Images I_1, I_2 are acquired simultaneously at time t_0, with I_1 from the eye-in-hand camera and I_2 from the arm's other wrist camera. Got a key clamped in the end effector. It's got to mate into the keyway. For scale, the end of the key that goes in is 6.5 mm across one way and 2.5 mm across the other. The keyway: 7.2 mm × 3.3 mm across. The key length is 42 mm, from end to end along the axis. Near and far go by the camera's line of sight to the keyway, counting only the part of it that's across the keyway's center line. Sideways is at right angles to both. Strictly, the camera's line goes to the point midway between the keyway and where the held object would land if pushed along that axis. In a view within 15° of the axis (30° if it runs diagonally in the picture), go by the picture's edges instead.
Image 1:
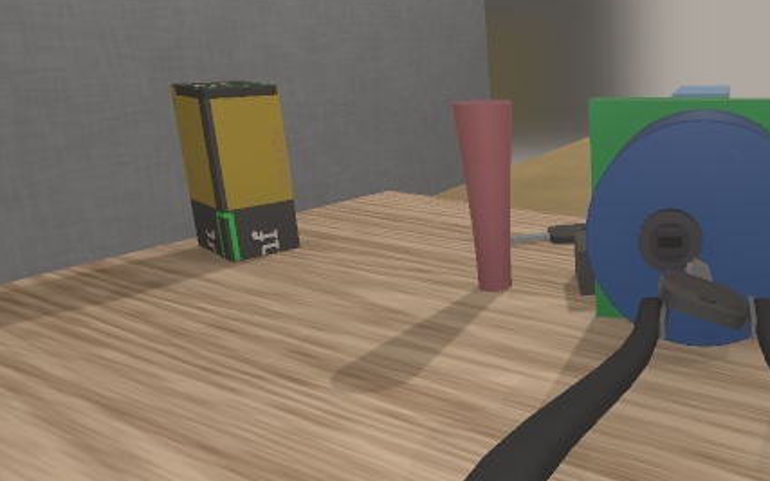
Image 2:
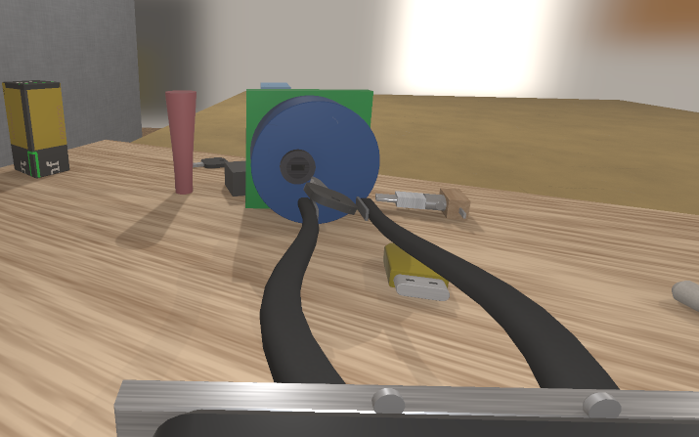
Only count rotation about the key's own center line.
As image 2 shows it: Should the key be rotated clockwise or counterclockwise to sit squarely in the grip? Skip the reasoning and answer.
counterclockwise
